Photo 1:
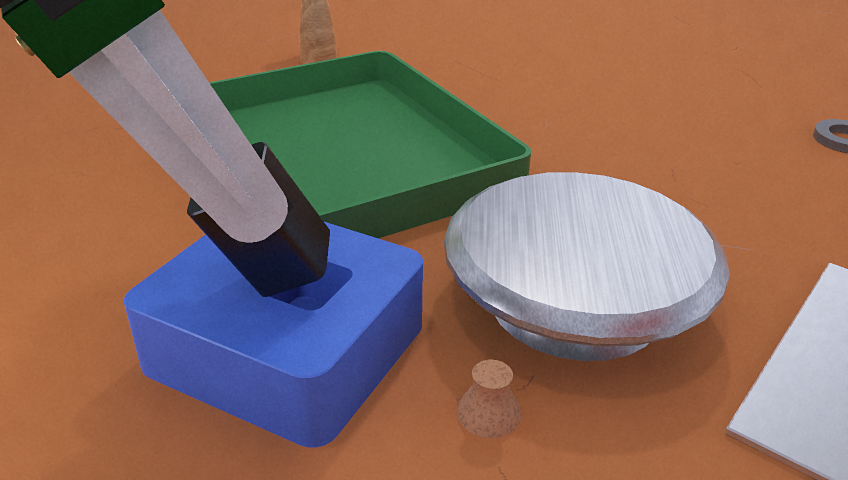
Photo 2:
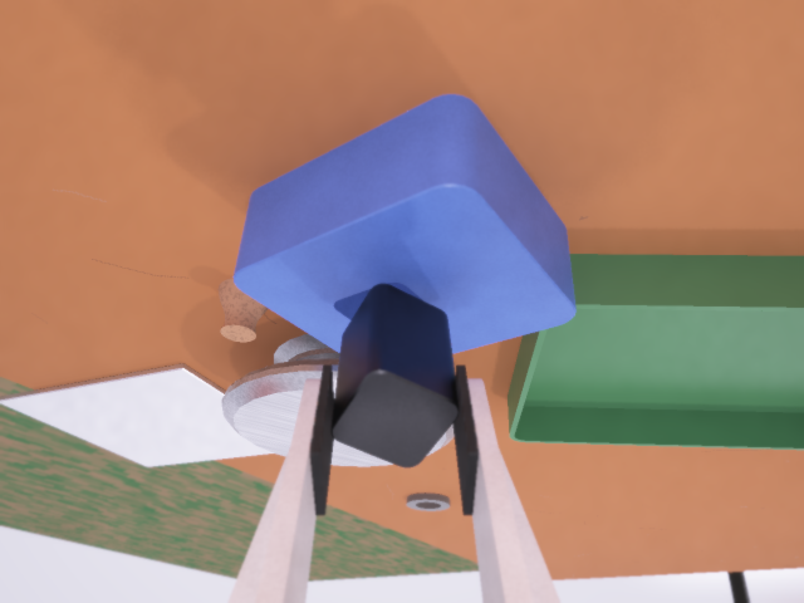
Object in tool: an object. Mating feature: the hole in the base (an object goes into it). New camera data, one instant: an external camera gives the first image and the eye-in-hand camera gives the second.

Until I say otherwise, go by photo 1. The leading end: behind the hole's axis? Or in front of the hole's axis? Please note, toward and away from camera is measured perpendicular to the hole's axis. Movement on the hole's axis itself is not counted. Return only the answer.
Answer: behind

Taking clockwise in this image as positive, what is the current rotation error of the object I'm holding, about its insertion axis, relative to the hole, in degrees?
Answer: -26°

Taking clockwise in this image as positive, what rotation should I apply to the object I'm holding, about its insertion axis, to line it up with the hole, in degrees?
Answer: +26°

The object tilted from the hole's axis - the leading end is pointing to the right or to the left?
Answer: right

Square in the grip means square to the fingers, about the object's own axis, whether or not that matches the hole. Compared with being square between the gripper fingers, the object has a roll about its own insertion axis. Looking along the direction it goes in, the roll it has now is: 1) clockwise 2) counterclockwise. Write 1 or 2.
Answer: 1

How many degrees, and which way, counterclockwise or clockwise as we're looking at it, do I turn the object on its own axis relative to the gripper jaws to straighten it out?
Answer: 29 degrees counterclockwise

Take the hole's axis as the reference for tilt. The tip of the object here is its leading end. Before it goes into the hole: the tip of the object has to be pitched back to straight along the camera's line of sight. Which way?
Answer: Toward the lens

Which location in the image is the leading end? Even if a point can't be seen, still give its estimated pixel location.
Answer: (296, 262)

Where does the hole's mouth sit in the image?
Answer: (305, 280)

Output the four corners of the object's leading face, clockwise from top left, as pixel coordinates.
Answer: (269, 247), (330, 226), (324, 278), (260, 299)

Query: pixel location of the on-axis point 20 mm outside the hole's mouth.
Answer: (301, 232)

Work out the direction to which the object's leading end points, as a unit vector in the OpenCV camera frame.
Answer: [0.40, 0.65, 0.64]

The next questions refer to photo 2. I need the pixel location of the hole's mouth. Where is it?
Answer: (387, 311)

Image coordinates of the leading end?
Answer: (394, 328)

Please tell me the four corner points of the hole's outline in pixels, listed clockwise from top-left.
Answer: (327, 304), (397, 279), (445, 319), (378, 339)

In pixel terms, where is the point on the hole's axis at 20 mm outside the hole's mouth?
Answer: (383, 370)

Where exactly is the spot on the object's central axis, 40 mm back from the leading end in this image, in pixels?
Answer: (394, 418)

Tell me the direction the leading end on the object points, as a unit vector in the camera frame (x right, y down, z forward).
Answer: [0.00, -0.53, 0.84]

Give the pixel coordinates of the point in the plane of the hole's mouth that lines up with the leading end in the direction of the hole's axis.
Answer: (395, 308)

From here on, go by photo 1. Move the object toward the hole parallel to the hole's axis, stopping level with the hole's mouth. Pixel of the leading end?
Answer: (297, 278)

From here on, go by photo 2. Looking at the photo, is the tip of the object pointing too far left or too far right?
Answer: It's pointing too far left.

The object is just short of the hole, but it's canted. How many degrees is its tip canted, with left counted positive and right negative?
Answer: +2°
